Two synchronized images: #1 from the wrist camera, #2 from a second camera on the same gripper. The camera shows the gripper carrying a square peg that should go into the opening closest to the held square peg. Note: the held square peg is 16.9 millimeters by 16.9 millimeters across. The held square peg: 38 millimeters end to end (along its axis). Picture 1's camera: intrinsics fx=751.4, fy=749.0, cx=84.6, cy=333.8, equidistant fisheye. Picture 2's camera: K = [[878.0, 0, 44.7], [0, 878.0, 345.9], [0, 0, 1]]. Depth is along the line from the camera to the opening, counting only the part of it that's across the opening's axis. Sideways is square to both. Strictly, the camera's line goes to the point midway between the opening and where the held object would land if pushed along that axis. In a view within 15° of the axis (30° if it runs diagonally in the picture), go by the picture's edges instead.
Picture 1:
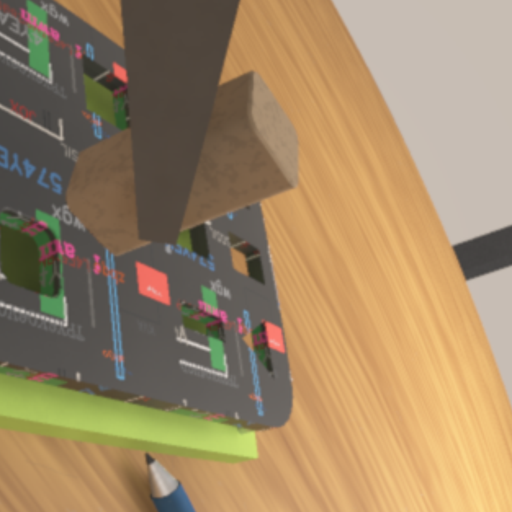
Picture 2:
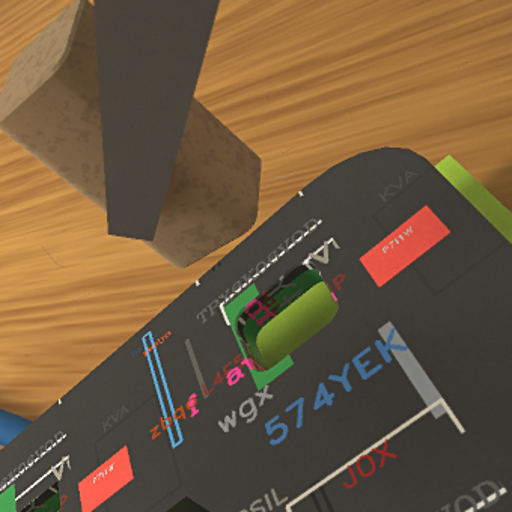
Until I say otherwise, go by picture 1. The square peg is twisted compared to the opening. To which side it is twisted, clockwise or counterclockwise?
Clockwise

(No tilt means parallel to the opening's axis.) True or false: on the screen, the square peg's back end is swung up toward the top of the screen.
False

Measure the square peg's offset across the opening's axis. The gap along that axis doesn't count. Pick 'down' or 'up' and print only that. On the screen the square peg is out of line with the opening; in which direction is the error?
up

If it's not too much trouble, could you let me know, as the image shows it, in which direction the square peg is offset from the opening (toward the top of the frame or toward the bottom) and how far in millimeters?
Toward the top of the frame, 3.0 mm

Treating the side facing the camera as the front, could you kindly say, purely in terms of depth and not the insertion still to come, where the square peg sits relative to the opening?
In front of it

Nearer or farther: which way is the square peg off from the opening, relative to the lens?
Nearer
